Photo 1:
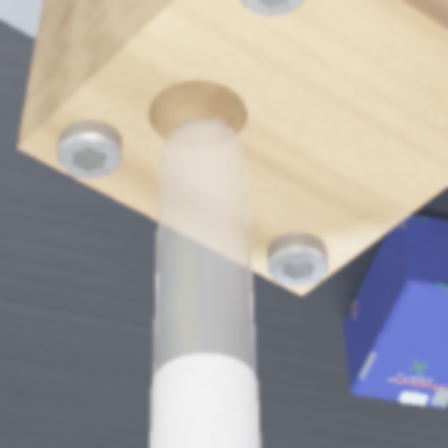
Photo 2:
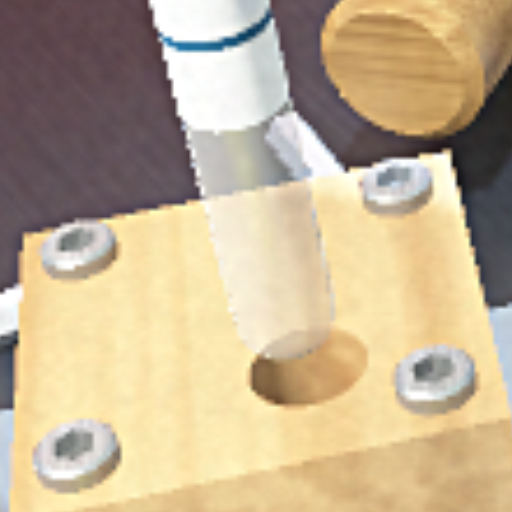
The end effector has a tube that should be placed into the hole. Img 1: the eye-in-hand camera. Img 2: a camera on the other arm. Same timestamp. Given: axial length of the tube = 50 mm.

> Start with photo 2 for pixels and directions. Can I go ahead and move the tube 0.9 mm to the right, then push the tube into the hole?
Yes. It's already straight, so go ahead.
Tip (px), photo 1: (203, 129)
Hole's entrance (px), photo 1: (197, 115)
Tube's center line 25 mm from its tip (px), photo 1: (204, 384)
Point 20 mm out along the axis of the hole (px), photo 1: (196, 303)
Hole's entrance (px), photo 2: (308, 366)
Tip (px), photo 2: (293, 347)
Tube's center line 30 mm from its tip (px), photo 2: (221, 47)
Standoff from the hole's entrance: 2.3 mm
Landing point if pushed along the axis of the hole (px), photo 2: (298, 368)
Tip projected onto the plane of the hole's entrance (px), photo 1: (203, 110)
